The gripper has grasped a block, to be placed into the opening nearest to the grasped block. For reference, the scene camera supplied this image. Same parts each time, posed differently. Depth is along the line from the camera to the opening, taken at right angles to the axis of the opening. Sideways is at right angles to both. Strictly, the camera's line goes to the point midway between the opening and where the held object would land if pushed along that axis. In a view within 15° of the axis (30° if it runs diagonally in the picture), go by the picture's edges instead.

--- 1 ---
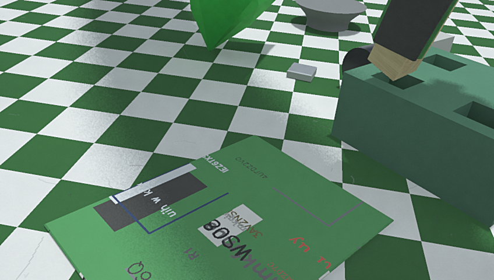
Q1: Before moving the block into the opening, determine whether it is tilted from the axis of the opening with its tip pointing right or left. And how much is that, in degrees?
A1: Left, 12°
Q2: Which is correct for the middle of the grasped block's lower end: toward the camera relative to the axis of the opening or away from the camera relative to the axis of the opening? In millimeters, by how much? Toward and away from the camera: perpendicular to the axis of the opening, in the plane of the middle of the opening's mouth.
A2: Toward, 8.3 mm

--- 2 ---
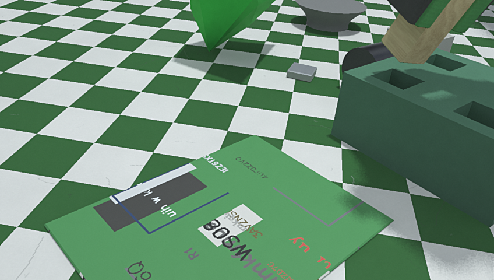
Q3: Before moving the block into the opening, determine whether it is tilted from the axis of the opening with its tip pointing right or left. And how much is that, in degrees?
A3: Left, 20°
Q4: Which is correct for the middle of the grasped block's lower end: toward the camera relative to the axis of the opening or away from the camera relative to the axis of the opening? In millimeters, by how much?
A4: Away, 2.7 mm

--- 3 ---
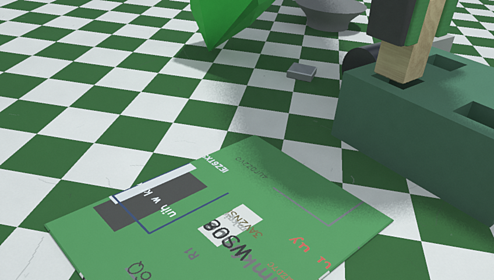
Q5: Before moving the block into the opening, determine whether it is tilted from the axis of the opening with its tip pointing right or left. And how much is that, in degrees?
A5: 0°
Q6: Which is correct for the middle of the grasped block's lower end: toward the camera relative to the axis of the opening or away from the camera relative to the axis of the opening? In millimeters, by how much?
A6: Away, 0.1 mm
